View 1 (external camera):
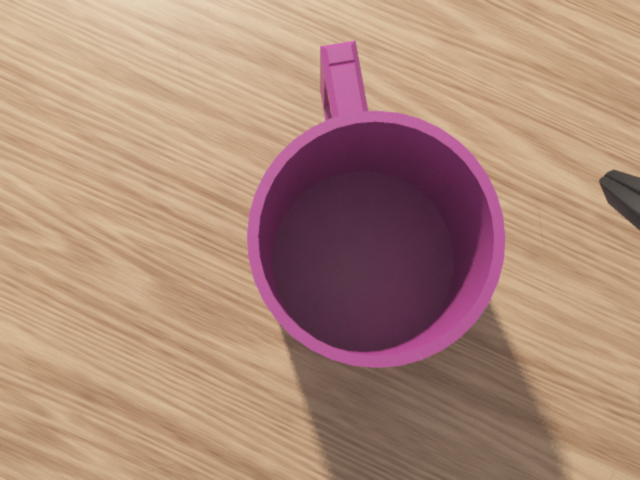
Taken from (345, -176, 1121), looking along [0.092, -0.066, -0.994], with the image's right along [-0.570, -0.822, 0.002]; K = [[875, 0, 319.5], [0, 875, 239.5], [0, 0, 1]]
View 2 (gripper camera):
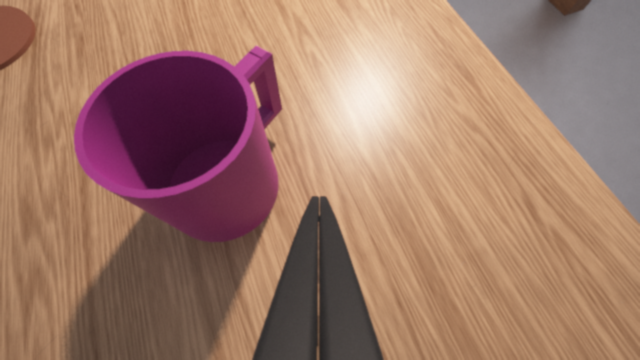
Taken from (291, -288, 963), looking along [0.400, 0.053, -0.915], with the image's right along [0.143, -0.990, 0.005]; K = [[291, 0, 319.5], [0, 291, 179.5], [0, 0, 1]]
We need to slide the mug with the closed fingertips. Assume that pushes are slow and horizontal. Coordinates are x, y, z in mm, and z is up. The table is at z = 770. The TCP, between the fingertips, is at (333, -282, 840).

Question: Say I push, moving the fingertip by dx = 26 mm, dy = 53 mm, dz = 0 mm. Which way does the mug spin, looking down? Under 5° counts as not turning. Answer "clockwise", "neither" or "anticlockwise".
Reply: neither

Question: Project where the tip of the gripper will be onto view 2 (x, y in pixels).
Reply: (219, 141)

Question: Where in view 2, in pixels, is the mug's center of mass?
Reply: (212, 156)
